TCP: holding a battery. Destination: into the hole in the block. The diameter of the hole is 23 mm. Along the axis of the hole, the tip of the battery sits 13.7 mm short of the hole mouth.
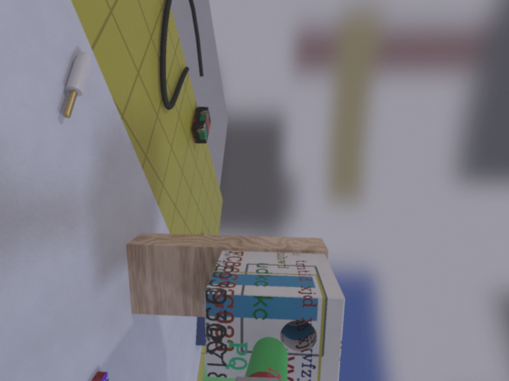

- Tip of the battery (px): [269, 355]
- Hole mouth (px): [298, 336]
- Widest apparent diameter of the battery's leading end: 38 px
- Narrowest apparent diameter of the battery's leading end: 35 px
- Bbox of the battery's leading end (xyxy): [252, 336, 287, 373]
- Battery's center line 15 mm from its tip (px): [267, 368]
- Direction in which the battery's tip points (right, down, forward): [0.13, 0.07, 0.99]
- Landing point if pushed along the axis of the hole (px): [269, 339]

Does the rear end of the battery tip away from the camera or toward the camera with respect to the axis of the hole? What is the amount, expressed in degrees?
Toward, 15°

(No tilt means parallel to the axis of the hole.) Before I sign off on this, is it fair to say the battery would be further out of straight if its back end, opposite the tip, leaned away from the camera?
No

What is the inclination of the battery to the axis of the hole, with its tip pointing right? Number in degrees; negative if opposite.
3
